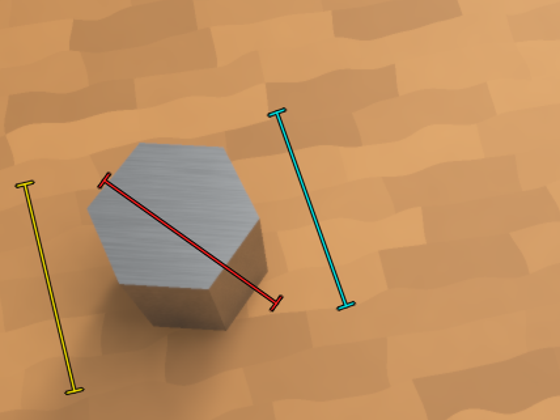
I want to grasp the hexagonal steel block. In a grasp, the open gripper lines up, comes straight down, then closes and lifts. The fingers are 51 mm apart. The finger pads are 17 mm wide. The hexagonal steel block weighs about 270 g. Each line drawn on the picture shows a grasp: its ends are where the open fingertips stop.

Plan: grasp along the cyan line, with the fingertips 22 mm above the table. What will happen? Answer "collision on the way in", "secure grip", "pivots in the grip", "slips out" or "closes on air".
closes on air
